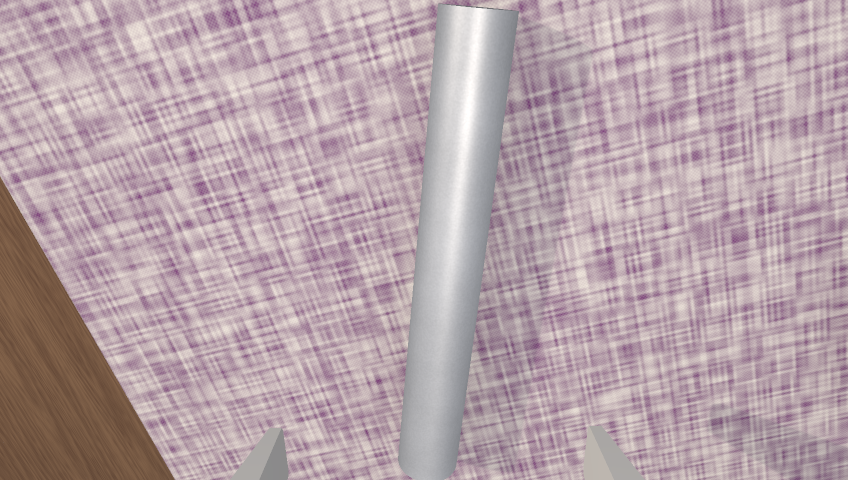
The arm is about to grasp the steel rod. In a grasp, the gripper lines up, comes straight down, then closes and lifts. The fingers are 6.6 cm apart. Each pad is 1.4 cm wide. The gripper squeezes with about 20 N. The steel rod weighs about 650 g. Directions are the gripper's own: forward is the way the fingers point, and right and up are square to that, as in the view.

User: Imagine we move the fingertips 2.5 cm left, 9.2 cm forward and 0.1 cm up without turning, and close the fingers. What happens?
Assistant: A finger hits the steel rod on the way in.

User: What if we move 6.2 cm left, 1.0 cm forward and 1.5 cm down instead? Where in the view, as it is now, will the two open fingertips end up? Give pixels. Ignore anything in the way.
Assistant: [53, 467] and [318, 466]

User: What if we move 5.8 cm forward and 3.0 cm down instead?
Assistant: [334, 395] and [534, 393]

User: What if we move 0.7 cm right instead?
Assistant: [318, 450] and [619, 448]

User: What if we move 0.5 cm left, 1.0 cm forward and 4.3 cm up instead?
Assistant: [253, 255] and [569, 251]

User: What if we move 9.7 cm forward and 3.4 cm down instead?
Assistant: [350, 341] and [517, 340]
